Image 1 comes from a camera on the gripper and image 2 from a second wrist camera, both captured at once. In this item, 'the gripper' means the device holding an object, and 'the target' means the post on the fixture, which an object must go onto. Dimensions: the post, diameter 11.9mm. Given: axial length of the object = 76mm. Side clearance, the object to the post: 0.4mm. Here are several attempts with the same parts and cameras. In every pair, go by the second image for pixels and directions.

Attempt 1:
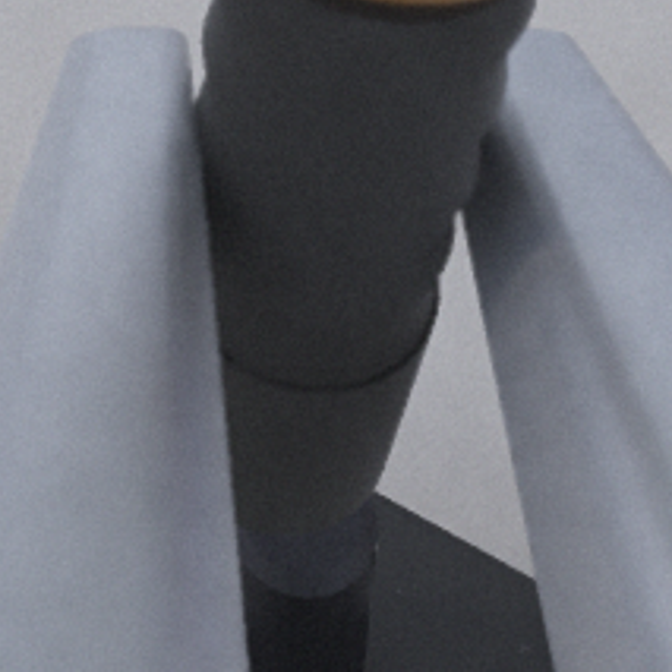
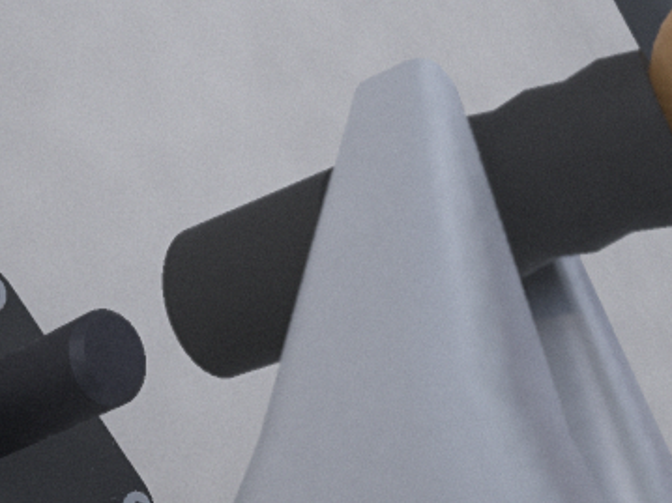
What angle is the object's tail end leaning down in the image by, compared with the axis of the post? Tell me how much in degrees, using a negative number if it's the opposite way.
4.0

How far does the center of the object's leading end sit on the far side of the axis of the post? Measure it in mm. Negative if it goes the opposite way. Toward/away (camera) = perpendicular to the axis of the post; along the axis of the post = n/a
-2.7

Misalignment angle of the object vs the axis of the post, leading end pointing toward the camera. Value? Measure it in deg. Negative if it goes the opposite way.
5.0
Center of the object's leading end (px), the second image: [211, 301]
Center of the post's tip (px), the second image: [115, 353]
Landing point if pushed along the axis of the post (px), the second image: [98, 355]

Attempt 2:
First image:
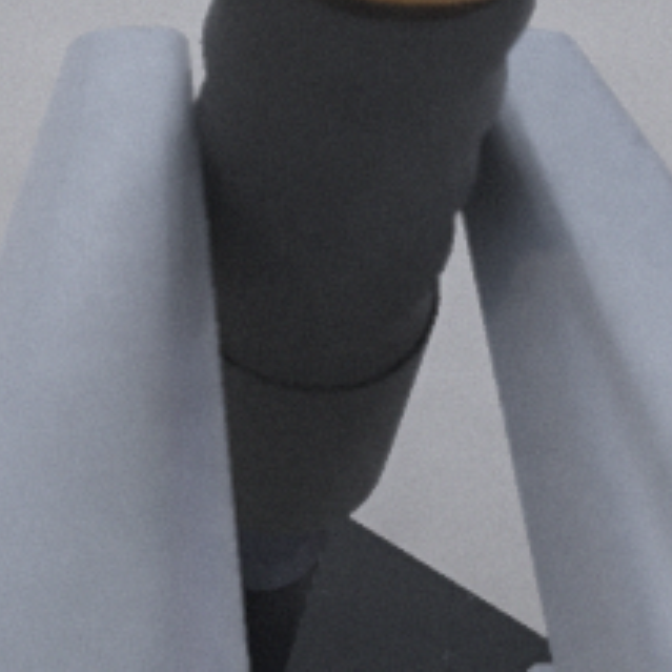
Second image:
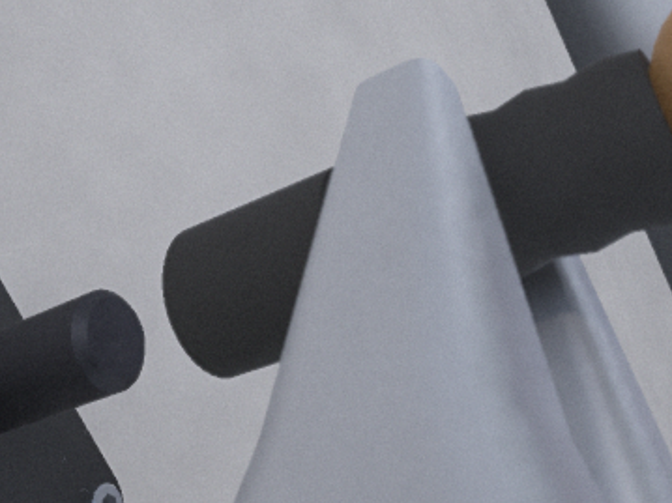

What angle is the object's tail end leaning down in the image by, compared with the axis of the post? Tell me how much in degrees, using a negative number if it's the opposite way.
0.0

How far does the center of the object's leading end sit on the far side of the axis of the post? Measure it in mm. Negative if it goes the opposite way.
0.0

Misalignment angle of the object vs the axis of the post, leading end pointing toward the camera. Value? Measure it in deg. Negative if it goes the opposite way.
0.0
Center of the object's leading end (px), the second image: [211, 301]
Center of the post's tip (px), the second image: [117, 336]
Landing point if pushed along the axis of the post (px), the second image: [117, 336]

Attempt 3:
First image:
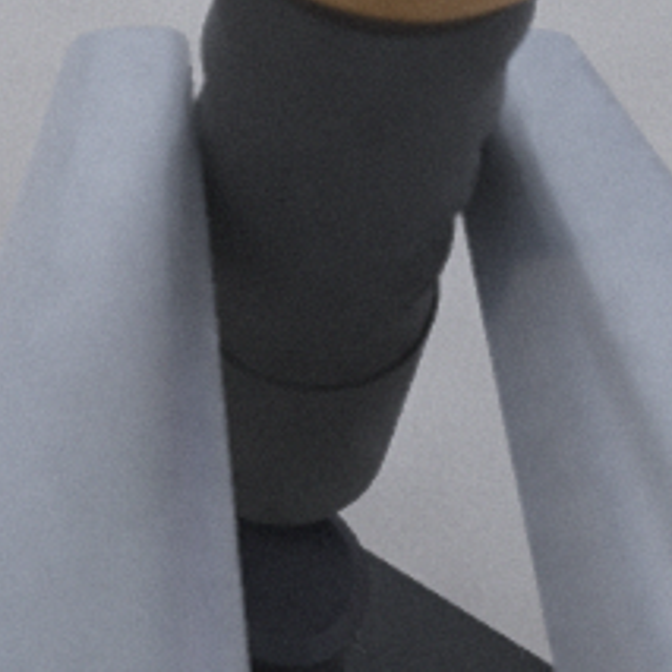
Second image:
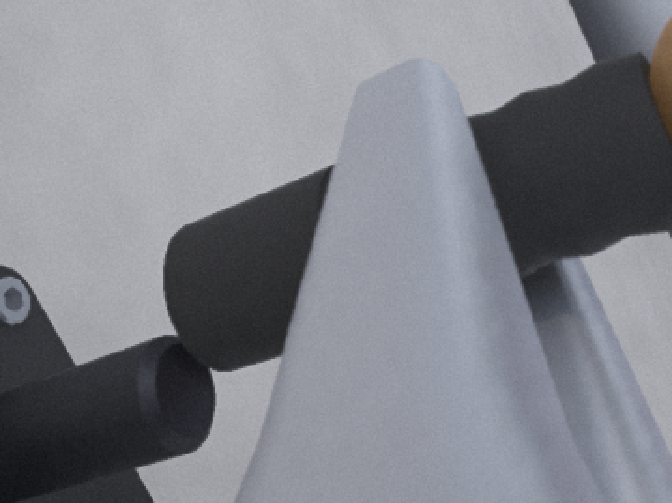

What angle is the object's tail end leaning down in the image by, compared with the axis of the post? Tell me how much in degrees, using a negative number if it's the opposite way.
0.6

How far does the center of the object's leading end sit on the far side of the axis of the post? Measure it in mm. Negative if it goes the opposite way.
5.7

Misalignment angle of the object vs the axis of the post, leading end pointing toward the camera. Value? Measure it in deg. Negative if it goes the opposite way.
-0.6
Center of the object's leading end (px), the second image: [211, 295]
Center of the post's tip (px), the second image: [186, 389]
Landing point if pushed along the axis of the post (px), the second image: [196, 301]

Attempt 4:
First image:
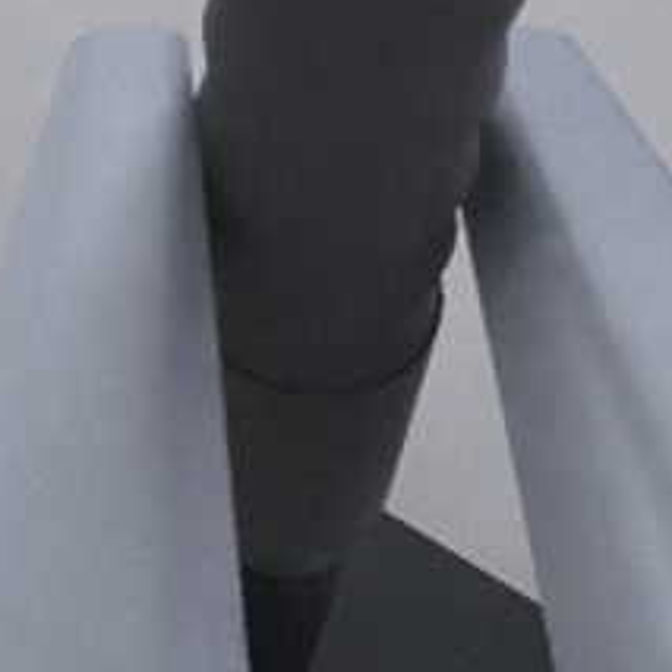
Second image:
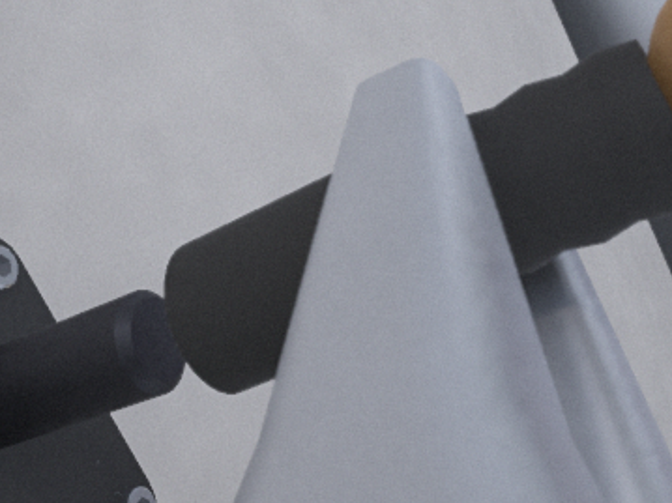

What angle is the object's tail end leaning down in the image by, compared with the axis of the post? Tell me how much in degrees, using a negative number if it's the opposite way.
-2.9

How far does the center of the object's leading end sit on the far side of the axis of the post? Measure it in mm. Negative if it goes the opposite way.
-1.8

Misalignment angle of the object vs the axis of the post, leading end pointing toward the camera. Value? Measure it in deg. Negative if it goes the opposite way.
2.3
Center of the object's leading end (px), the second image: [212, 316]
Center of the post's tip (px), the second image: [160, 338]
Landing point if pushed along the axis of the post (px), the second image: [149, 340]

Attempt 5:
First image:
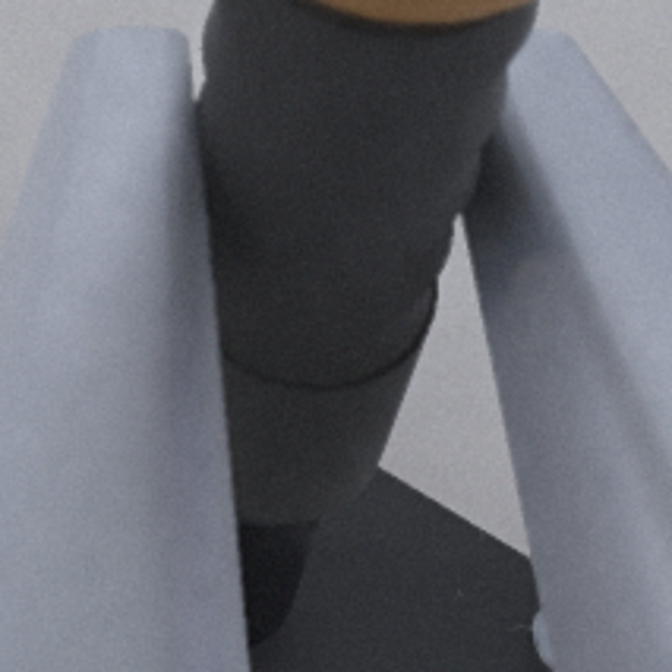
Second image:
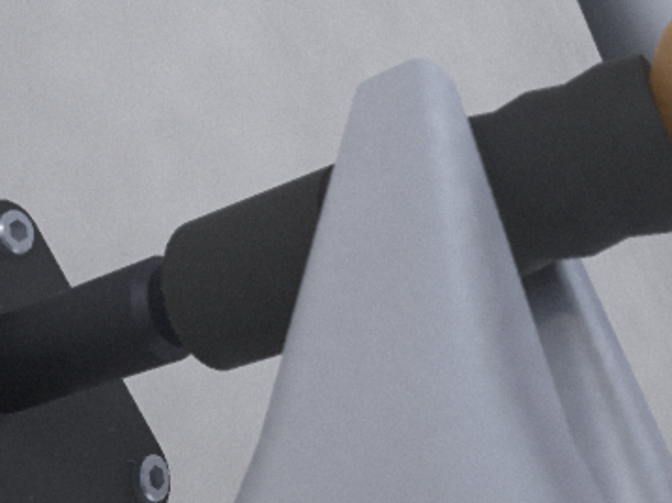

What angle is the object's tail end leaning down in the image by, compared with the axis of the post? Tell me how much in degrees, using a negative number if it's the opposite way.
0.0

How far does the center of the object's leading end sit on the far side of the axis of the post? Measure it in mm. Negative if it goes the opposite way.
0.3

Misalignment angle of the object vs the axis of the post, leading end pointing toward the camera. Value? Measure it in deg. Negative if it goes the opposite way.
0.0
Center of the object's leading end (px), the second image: [210, 294]
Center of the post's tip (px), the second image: [176, 304]
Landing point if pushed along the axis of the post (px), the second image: [178, 305]
